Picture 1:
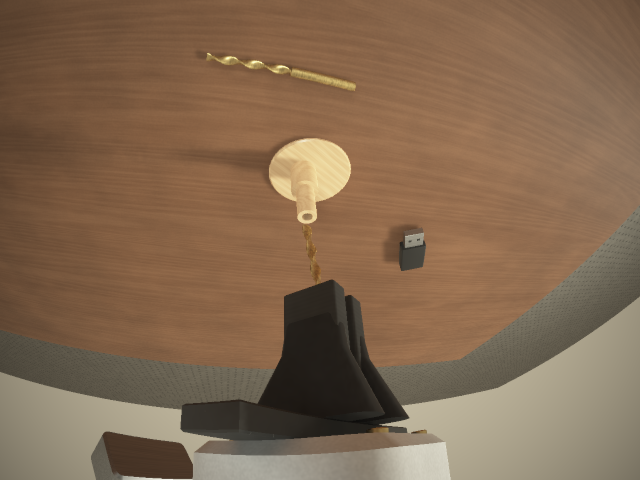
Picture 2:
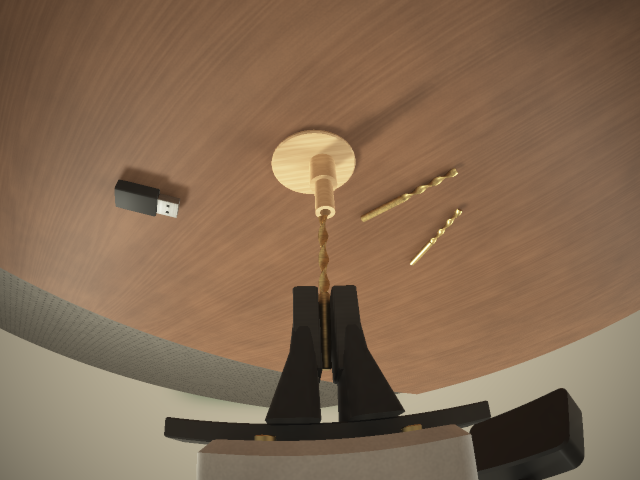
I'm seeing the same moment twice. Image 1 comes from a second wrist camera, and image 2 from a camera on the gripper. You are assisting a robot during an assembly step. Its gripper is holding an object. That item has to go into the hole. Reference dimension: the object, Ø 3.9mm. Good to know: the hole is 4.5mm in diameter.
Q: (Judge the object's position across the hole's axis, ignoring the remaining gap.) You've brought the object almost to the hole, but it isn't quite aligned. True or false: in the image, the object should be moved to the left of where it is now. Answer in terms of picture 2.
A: False
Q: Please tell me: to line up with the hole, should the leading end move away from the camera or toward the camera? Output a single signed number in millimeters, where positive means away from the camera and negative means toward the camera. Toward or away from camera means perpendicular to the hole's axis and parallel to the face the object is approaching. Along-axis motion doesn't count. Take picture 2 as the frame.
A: 1.6
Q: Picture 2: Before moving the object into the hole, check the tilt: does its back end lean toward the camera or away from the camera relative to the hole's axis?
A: Away
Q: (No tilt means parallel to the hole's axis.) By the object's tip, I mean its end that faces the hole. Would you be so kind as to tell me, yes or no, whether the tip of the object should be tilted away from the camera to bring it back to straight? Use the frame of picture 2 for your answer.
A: Yes
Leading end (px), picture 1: [306, 226]
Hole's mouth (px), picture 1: [307, 217]
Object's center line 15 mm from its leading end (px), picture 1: [312, 255]
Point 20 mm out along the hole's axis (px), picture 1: [311, 256]
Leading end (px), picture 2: [322, 216]
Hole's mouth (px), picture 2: [325, 212]
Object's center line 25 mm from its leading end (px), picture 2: [324, 274]
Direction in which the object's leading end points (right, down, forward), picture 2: [-0.01, -0.84, 0.54]
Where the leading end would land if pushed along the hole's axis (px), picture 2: [322, 210]
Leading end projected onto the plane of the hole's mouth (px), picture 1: [305, 220]
